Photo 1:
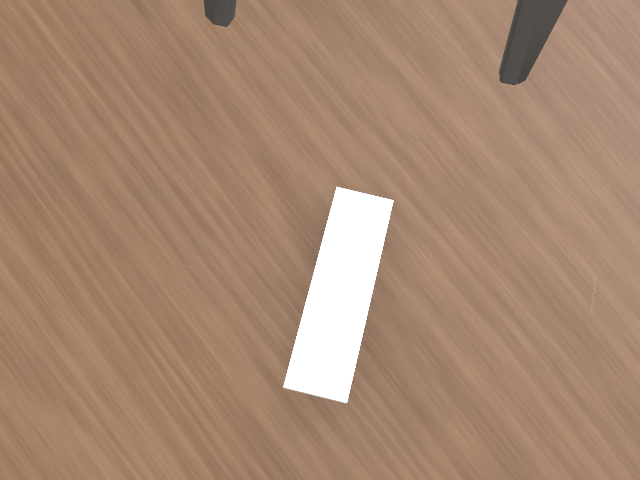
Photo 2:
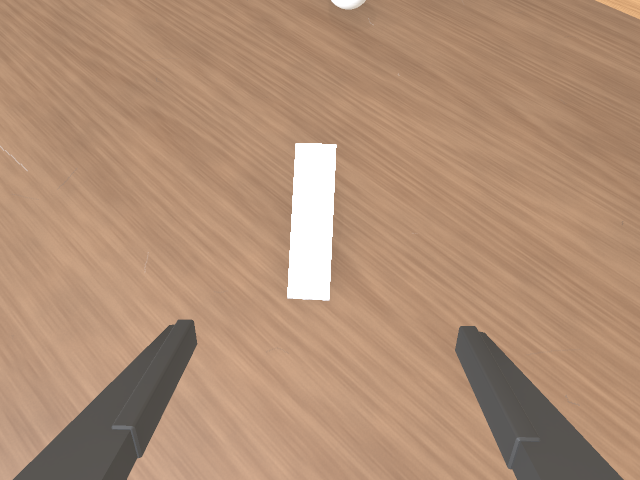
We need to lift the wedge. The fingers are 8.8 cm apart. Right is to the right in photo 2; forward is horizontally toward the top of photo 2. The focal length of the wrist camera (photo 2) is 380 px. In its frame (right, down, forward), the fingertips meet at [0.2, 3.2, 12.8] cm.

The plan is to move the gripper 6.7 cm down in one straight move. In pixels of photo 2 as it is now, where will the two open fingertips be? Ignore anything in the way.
[236, 362] and [414, 367]

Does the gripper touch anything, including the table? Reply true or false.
true

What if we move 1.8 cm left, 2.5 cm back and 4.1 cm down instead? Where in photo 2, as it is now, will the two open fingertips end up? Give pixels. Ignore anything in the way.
[174, 415] and [390, 422]

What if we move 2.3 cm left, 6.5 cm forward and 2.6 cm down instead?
[184, 208] and [369, 211]
